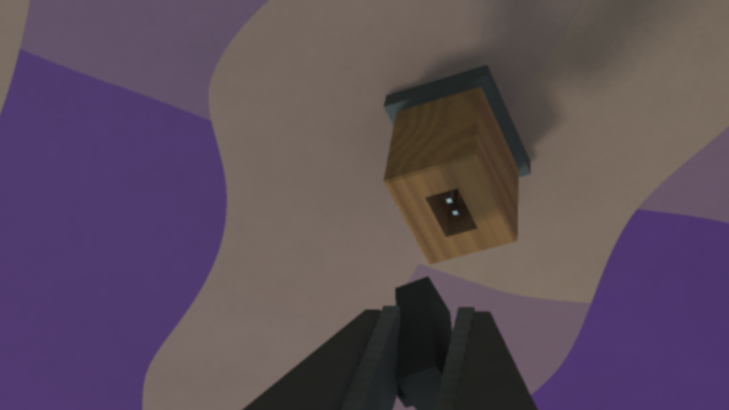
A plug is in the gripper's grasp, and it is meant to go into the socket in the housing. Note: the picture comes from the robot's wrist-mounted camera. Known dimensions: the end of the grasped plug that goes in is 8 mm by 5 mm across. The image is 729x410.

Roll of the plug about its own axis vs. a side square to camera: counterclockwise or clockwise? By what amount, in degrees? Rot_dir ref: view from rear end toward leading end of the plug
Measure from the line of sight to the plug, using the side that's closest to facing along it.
20 degrees counterclockwise
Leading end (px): (422, 298)

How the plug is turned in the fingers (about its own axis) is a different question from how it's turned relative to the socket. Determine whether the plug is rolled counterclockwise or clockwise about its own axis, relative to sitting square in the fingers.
Counterclockwise
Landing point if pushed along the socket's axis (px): (431, 229)
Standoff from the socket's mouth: 15.0 mm

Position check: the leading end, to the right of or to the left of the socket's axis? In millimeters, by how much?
2.8 mm left

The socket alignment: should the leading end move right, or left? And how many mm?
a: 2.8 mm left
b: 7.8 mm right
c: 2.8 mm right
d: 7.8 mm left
c
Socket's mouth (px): (451, 213)

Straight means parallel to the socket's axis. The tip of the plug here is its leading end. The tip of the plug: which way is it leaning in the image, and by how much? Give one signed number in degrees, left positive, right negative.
8°

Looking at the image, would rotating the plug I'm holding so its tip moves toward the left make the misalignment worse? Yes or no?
Yes
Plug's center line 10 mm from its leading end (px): (427, 353)
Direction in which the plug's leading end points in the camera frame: [-0.14, -0.59, 0.80]

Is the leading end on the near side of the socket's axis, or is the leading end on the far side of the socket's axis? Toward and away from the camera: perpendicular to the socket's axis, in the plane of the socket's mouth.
Far side

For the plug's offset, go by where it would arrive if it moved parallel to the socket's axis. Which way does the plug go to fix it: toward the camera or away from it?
Toward the camera, 3.5 mm.
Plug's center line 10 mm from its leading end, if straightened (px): (416, 352)
